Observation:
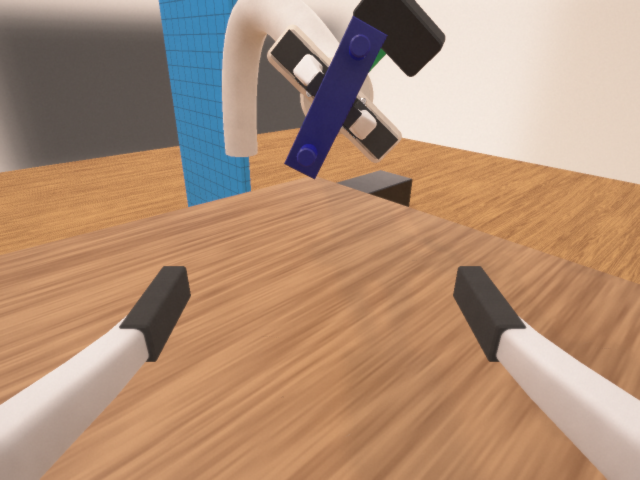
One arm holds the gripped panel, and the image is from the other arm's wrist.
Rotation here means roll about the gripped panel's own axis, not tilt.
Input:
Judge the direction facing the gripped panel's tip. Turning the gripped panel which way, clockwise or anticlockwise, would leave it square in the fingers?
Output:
Clockwise
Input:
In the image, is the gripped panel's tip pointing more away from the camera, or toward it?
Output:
Toward
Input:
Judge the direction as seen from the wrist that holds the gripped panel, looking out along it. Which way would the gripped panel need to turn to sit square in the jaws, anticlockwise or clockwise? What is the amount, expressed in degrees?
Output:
16 degrees anticlockwise
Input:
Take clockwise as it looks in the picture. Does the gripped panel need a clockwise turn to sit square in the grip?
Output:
Yes
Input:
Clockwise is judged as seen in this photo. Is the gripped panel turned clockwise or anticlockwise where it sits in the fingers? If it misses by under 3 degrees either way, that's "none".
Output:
Anticlockwise
